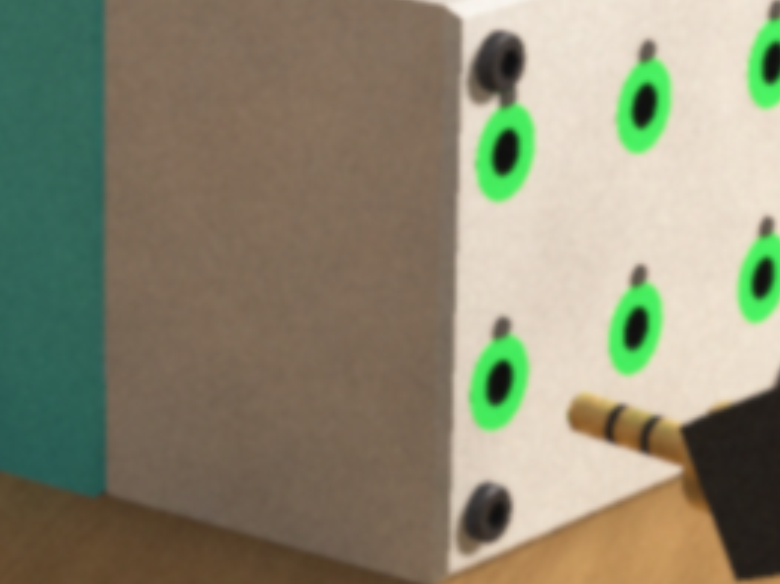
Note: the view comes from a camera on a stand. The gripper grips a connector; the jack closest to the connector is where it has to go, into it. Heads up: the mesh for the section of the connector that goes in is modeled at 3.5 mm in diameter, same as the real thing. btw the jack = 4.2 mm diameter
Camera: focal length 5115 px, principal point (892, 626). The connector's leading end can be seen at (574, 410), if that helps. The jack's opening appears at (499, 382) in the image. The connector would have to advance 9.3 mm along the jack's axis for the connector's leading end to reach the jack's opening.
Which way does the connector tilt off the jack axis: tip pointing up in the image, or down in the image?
Up
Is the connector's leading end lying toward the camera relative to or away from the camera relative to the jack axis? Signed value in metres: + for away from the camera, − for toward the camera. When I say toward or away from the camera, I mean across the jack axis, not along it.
-0.0019
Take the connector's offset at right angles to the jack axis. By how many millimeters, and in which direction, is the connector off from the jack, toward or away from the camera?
1.9 mm toward the camera
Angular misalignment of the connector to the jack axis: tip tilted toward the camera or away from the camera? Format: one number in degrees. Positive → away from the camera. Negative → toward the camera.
-2
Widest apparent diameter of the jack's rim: 50 px
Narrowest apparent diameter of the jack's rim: 28 px
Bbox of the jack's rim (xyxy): [484, 358, 513, 407]
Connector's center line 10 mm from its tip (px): (673, 442)
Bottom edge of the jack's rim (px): (492, 407)
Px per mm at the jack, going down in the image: 11.8
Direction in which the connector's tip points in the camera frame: [-0.84, -0.28, 0.46]
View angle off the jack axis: 56°
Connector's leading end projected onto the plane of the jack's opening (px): (484, 386)
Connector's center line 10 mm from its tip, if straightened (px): (673, 436)
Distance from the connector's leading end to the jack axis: 0.0020 m
